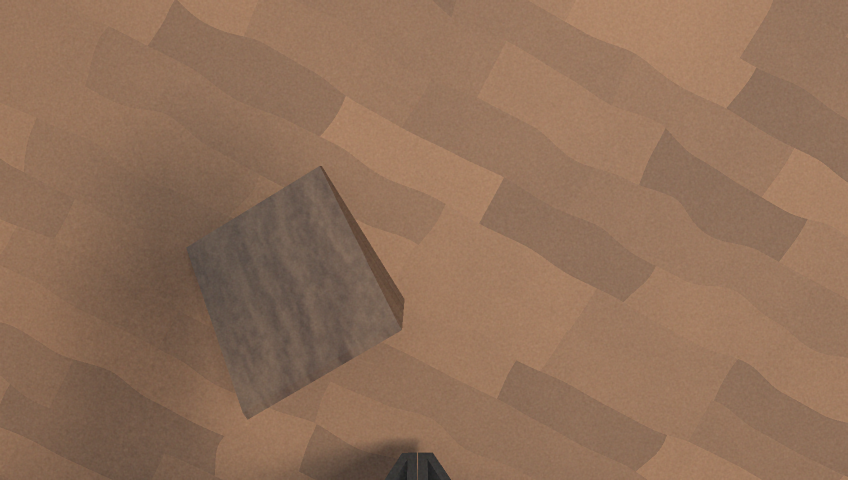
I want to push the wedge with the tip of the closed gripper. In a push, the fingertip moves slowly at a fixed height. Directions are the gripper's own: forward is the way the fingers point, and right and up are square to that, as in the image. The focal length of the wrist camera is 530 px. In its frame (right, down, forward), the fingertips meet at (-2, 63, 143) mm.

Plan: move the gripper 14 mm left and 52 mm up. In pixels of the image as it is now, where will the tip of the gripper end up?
(362, 287)

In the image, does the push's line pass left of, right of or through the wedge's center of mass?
Right of it

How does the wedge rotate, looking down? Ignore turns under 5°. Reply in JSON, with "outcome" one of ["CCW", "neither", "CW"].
{"outcome": "CCW"}
